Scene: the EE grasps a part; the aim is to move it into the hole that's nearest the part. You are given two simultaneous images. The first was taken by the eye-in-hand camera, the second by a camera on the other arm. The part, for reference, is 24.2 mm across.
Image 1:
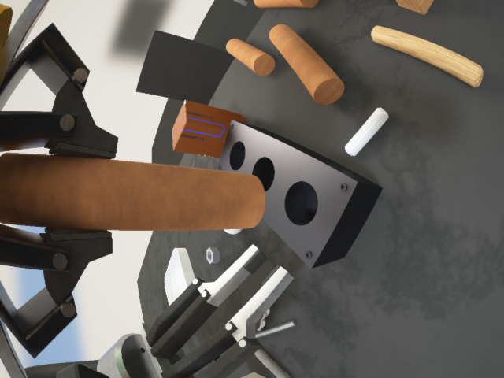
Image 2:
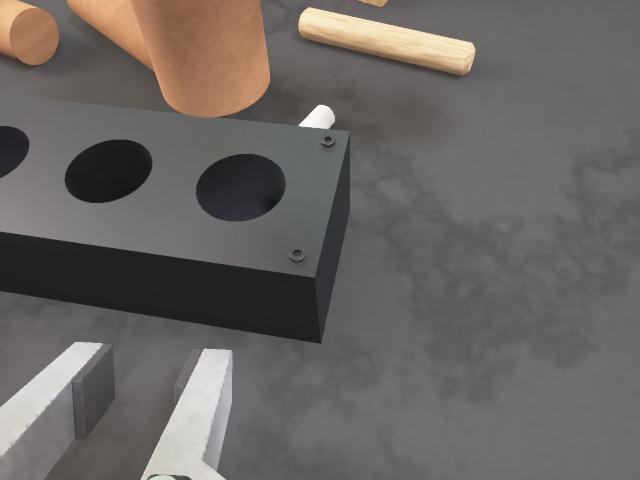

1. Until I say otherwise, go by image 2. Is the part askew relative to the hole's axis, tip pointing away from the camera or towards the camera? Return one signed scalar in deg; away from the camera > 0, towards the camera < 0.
0
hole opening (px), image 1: (300, 203)
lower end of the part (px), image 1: (248, 201)
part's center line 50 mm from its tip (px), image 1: (131, 196)
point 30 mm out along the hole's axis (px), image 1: (257, 201)
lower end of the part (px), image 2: (216, 80)
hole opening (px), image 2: (240, 186)
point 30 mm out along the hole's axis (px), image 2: (220, 99)
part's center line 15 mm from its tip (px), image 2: (201, 19)
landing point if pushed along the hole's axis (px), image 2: (241, 186)
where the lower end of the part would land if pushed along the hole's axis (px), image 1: (300, 203)
